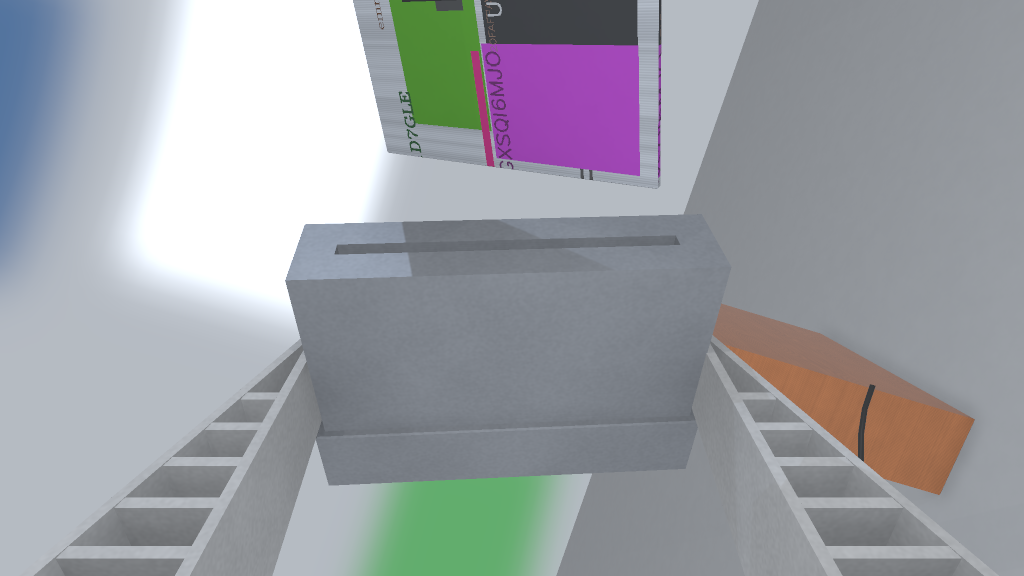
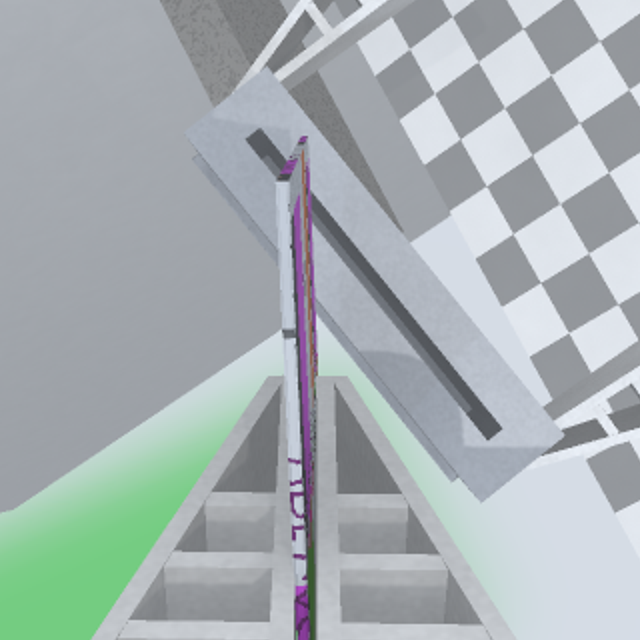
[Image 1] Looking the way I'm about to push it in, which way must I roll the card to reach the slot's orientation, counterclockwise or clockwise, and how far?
Counterclockwise, 36.4°.

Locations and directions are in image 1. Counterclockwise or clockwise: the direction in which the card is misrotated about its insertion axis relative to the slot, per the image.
clockwise

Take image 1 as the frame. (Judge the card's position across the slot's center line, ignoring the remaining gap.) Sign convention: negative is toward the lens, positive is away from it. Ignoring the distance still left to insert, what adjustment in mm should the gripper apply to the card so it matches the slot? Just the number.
-11.0

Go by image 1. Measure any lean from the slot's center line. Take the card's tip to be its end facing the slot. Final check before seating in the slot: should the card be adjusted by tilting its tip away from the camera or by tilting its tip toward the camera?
It should be adjusted by tilting its tip 6.2° away from the camera.

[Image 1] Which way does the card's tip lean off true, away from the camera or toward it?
Toward

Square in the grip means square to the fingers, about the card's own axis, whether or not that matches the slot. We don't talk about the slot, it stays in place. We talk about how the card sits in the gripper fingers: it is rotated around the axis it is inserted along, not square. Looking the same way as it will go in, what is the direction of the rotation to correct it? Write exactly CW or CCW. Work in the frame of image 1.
CW

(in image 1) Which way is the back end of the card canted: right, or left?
It's canted left.

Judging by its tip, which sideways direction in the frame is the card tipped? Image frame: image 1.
Right
